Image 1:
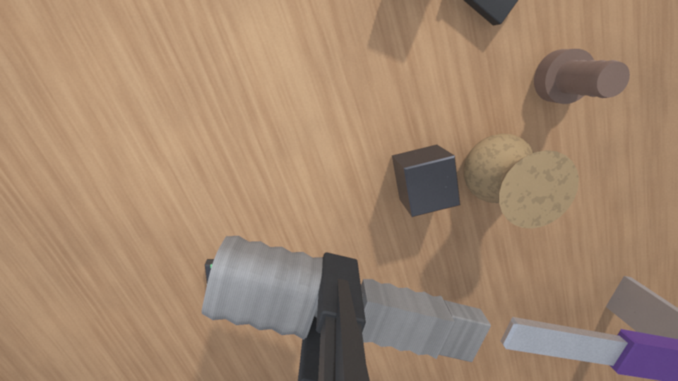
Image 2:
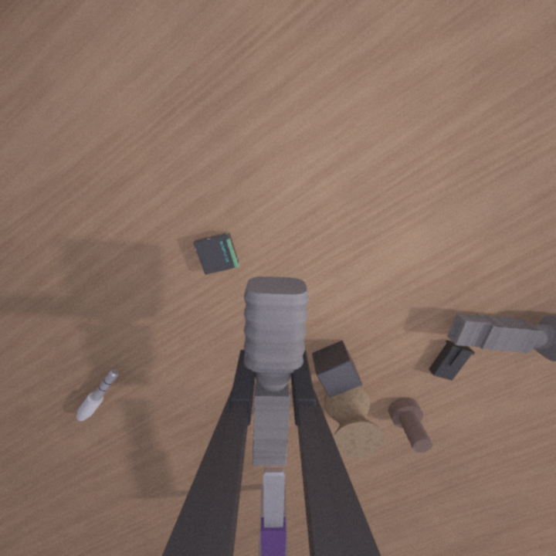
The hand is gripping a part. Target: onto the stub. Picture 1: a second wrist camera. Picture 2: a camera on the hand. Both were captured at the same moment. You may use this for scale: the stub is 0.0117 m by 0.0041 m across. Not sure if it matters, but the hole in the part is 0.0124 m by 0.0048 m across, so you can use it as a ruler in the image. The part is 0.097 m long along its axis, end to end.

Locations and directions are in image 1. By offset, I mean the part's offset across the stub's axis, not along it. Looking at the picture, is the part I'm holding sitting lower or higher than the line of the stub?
lower

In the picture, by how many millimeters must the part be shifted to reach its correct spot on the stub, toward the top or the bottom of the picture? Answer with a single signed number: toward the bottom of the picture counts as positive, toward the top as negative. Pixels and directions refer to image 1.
-3 mm

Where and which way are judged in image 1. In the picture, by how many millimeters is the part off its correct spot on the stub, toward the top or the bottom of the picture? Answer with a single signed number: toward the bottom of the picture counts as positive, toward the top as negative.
+3 mm

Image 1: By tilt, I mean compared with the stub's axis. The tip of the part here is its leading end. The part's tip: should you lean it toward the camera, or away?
away

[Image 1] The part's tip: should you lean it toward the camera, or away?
away

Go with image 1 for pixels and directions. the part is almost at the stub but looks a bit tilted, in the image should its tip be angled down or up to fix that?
its tip should be angled up.

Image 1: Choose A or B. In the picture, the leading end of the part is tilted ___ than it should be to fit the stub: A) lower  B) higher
A
